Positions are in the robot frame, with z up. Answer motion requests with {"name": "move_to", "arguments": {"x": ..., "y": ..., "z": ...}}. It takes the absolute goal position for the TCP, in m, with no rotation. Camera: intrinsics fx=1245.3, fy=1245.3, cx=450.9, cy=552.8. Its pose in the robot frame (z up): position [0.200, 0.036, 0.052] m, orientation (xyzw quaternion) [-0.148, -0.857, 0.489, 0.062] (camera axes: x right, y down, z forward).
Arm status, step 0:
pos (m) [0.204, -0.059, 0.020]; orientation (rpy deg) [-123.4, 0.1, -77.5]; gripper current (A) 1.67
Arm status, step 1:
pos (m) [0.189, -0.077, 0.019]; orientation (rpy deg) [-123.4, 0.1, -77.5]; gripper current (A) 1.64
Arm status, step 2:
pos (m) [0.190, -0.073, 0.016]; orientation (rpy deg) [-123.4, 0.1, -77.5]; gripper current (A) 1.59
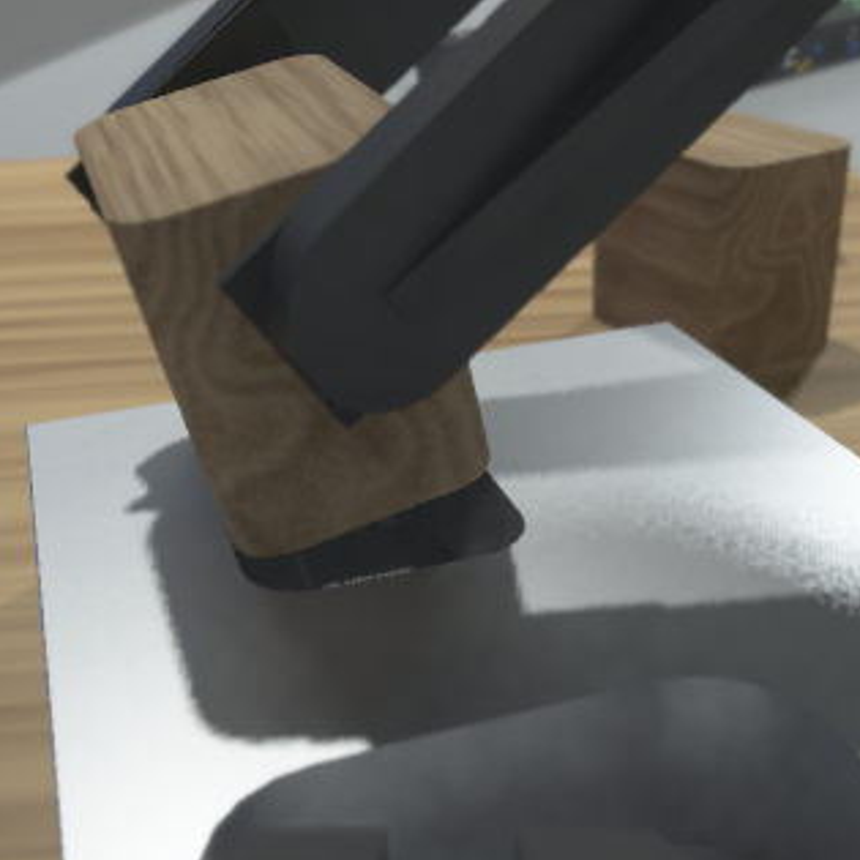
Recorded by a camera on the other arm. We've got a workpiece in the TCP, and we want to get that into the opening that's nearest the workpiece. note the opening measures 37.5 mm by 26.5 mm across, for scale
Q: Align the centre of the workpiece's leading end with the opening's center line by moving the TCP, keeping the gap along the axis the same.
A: {"name": "move_to", "arguments": {"x": 0.189, "y": -0.070, "z": 0.016}}

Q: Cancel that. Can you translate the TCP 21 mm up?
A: {"name": "move_to", "arguments": {"x": 0.190, "y": -0.073, "z": 0.037}}

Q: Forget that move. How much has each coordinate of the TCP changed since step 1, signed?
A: [0.001, 0.004, -0.003]
